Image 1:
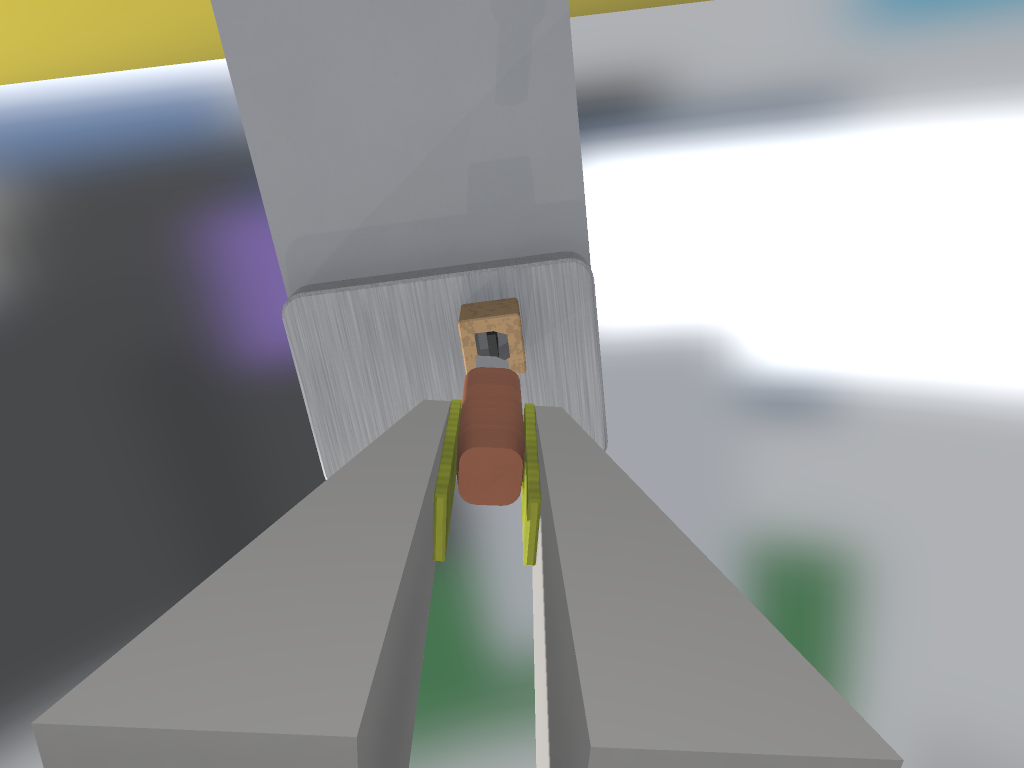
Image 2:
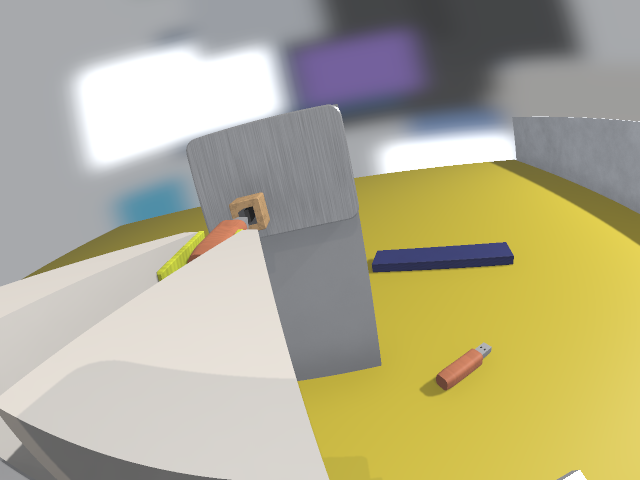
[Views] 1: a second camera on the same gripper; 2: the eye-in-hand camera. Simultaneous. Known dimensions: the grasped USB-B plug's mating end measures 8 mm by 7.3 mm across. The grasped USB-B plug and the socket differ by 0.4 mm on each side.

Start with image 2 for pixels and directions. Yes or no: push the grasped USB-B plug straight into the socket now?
No. Twist the grasped USB-B plug 11 degrees anticlockwise, as seen from its back end. Then guide it straight in.
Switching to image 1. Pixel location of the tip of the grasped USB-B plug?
(491, 372)
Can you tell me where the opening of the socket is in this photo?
(492, 348)
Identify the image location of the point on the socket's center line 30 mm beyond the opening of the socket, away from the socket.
(492, 397)
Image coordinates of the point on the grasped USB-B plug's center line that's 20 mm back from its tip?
(491, 409)
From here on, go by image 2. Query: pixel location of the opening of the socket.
(247, 216)
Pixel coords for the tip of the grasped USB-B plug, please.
(240, 226)
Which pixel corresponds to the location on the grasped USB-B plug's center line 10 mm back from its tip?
(234, 233)
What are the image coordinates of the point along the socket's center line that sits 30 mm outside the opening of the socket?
(232, 236)
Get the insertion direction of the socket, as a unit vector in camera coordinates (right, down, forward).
[-0.04, -0.33, 0.94]
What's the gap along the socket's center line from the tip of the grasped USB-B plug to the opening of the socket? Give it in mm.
16.0 mm
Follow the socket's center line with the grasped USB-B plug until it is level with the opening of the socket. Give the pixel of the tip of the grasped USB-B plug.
(247, 216)
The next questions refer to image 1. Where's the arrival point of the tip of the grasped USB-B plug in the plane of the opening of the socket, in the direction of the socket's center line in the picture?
(492, 348)
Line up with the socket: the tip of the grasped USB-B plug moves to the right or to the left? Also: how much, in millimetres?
0.1 mm right
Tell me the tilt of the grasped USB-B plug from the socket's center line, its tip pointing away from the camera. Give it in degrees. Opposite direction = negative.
0
